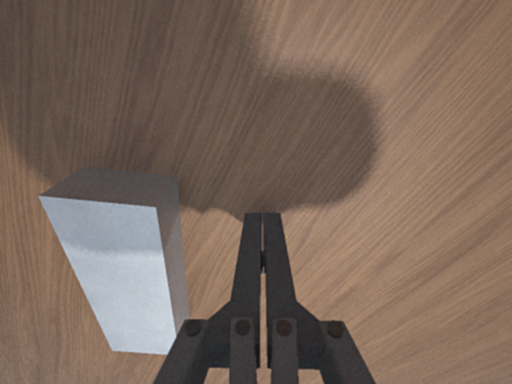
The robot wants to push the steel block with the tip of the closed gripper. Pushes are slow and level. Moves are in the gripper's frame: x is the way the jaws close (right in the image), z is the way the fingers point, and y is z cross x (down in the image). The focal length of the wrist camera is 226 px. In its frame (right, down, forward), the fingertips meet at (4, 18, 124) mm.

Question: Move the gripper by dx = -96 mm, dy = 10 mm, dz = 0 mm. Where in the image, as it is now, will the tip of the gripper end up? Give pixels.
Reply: (99, 238)

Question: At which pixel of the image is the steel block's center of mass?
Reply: (139, 277)

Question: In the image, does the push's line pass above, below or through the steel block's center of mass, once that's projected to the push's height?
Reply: Above it

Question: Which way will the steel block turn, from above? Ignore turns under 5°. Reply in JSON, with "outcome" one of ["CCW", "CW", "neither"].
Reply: {"outcome": "CCW"}

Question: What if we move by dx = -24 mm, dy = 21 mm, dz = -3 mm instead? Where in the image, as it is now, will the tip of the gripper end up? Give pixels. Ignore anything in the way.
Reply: (223, 254)
